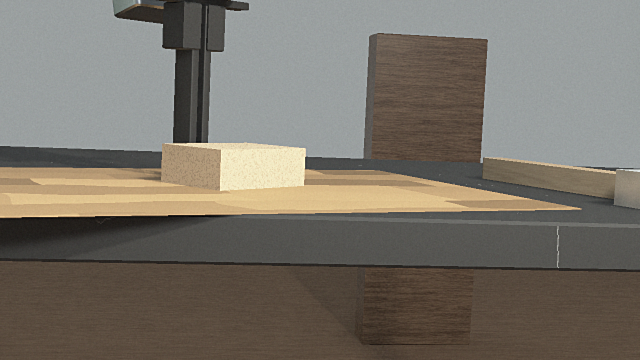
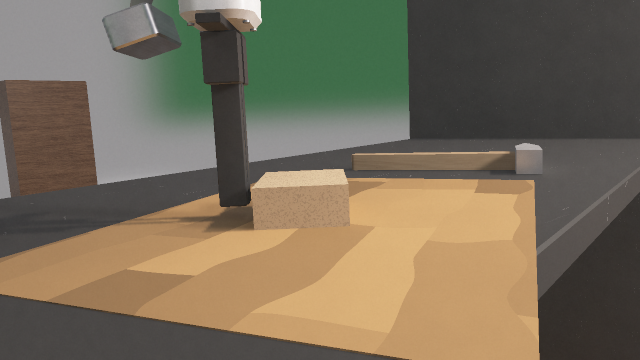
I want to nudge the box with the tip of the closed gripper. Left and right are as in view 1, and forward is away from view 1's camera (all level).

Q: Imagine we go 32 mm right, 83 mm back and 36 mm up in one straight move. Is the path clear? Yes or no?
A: No
